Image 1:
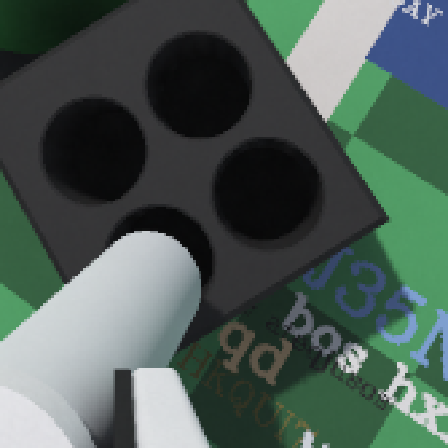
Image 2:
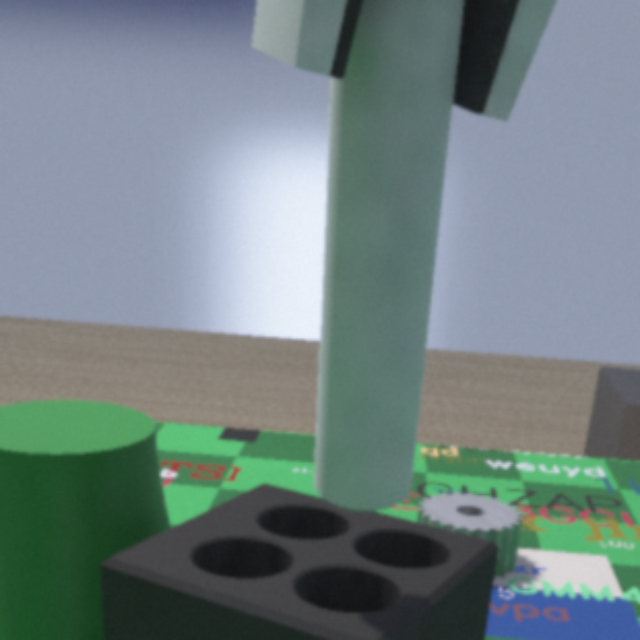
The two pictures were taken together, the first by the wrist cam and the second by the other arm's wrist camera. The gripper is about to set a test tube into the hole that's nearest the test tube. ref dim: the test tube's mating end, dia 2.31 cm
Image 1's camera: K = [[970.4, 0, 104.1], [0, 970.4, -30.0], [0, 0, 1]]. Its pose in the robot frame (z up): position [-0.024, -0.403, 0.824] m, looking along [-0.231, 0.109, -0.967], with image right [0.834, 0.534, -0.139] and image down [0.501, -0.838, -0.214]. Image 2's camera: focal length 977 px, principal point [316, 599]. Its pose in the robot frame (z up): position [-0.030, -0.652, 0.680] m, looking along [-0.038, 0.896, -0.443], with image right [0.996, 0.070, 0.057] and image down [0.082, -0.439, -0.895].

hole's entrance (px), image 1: [158, 262]
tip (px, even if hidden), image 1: [149, 283]
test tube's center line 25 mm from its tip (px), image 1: [126, 313]
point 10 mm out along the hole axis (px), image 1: [155, 265]
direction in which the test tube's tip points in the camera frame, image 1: [0.23, 0.09, 0.97]
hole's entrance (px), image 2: [348, 587]
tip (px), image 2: [362, 489]
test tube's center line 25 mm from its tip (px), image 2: [369, 390]
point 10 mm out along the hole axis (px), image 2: [350, 551]
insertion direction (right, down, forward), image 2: [-0.06, 0.89, 0.44]
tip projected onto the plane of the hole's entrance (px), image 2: [353, 591]
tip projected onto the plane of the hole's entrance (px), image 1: [159, 273]
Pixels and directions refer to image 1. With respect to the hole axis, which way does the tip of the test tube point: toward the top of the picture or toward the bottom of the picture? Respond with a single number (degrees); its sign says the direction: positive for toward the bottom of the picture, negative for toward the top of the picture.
-7
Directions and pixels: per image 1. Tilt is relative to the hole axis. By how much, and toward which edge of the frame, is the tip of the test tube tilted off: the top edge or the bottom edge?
7° toward the top edge
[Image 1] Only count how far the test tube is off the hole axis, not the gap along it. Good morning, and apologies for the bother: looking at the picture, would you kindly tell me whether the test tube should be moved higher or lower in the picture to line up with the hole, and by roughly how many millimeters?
Higher, by 2.5 mm
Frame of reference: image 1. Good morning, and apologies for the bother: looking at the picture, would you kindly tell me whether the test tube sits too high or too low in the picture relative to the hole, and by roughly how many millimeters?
Too low, by 2.5 mm
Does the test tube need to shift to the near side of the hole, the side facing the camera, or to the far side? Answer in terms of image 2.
far
